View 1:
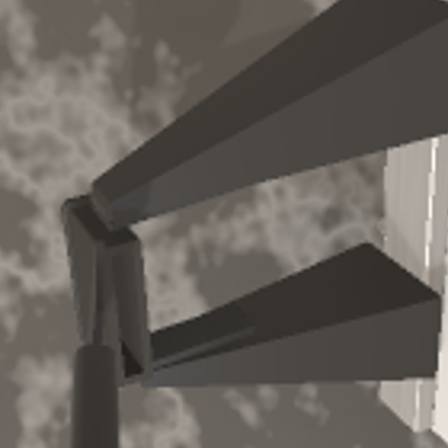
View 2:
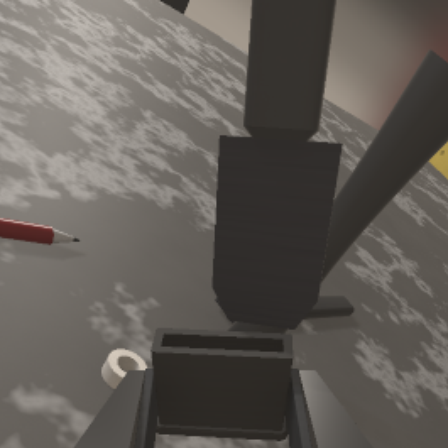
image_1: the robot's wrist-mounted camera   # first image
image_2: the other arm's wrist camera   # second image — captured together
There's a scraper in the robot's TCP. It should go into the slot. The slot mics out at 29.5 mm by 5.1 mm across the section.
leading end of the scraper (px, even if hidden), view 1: (94, 287)
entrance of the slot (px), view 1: (128, 317)
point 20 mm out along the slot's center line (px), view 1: (157, 356)
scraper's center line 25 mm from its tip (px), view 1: (94, 339)
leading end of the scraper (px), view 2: (261, 324)
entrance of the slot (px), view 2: (222, 342)
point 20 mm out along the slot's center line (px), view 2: (223, 268)
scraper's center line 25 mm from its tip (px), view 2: (271, 219)
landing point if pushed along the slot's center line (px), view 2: (261, 326)
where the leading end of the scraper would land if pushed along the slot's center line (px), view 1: (93, 286)
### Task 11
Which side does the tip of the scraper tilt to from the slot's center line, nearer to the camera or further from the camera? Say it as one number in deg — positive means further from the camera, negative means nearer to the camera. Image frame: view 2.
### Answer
-17
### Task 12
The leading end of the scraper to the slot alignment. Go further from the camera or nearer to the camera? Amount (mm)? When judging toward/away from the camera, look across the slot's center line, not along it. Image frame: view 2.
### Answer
nearer, 7.3 mm
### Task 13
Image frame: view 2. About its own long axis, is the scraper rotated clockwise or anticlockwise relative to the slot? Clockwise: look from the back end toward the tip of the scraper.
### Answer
clockwise
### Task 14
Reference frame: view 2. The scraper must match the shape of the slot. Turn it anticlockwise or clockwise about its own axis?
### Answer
anticlockwise
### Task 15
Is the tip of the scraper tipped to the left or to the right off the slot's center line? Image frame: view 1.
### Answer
right
